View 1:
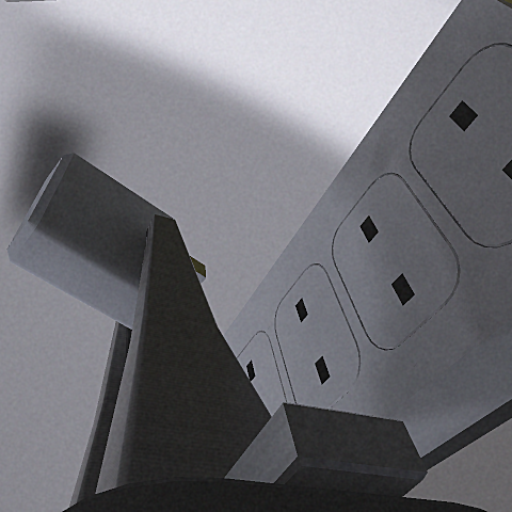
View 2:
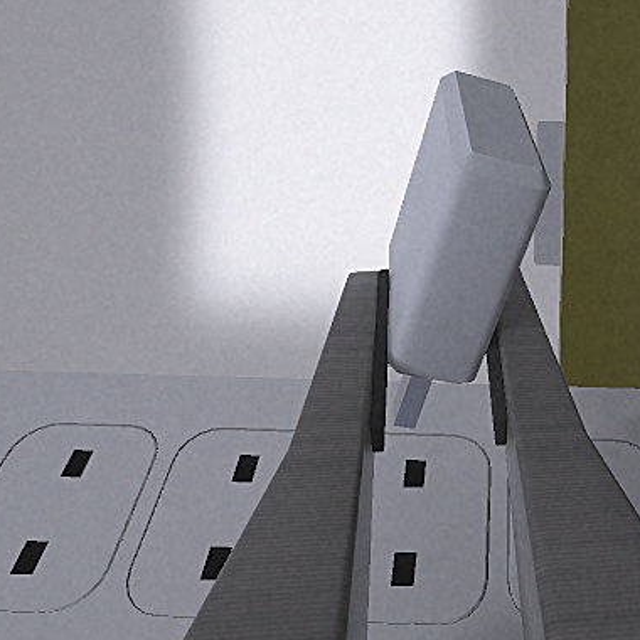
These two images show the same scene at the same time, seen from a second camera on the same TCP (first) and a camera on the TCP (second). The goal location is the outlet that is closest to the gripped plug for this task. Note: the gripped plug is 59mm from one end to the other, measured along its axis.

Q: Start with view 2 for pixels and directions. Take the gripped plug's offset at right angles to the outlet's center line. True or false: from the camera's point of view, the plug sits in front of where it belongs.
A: False

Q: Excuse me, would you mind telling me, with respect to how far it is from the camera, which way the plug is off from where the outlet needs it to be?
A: Too far from the camera

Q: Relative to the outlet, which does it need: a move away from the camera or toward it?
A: toward

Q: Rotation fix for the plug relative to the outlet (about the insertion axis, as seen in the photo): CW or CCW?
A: CW

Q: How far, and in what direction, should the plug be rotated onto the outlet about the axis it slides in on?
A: 6 degrees clockwise

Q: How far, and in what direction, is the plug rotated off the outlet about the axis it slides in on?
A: 6 degrees counterclockwise

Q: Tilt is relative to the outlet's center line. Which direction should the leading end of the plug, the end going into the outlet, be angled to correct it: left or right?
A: right

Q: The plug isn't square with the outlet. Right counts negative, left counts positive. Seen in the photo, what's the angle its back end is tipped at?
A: -19°

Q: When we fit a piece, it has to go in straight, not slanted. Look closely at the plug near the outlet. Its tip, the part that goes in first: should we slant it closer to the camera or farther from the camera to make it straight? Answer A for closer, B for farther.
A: B

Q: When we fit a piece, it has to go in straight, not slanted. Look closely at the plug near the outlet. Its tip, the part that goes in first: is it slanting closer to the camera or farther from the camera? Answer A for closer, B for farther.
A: A

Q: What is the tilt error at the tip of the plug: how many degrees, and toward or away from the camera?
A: 9° toward the camera

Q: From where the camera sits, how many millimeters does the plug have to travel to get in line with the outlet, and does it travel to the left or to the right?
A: 1.1 mm, to the left

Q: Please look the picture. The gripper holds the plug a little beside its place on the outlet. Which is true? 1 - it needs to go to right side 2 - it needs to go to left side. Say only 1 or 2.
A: 2
